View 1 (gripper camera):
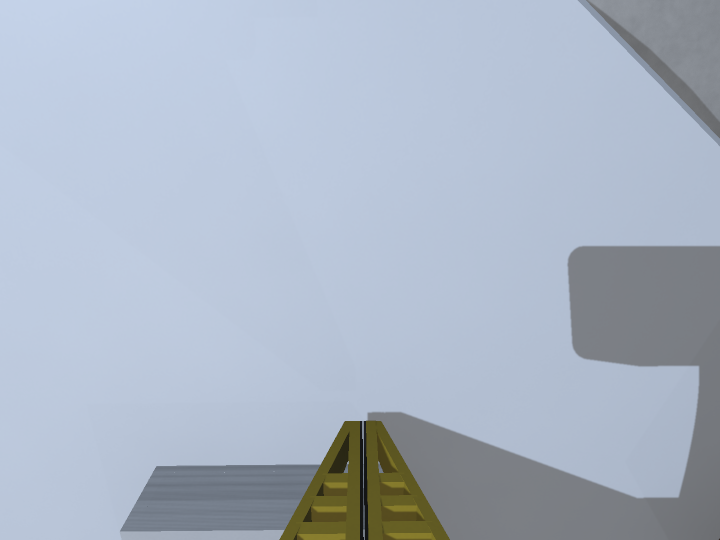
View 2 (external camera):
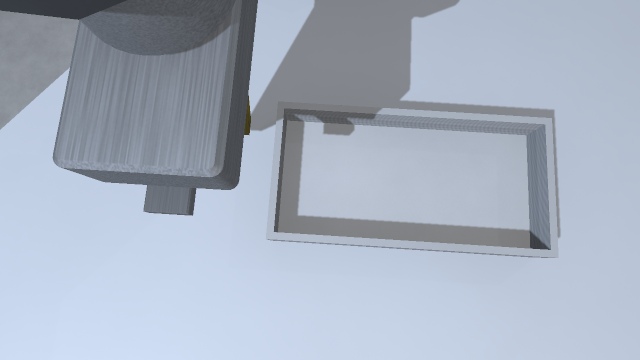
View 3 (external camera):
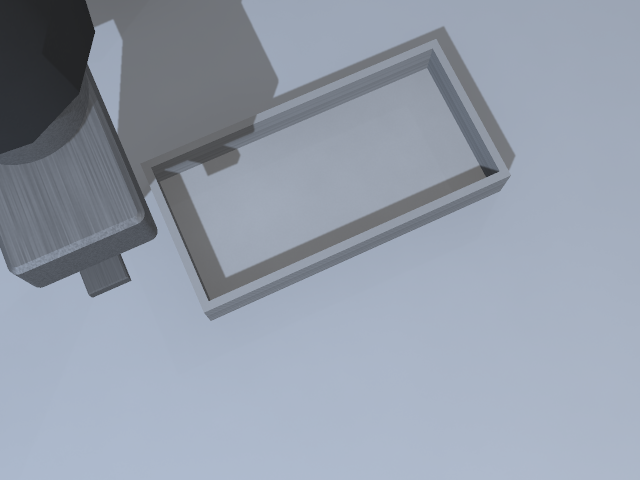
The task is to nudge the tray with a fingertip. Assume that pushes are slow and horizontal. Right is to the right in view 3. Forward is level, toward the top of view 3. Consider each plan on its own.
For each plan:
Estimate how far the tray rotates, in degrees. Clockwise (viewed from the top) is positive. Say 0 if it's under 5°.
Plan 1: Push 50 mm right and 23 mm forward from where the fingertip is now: 6
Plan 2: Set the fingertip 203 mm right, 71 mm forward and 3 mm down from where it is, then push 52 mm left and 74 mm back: 19
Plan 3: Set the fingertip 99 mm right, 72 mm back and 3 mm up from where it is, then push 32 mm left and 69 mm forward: 23
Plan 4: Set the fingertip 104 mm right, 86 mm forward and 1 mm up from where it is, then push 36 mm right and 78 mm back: 39
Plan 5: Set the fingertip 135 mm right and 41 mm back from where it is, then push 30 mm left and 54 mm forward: 0
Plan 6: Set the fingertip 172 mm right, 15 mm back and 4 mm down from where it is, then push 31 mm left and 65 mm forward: -33
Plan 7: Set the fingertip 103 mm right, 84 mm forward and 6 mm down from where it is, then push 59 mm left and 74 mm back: -16
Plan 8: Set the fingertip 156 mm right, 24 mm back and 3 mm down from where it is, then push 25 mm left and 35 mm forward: -12
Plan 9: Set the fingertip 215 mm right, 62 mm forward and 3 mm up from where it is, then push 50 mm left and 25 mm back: 0
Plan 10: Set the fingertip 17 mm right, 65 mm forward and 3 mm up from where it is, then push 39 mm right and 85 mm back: -31
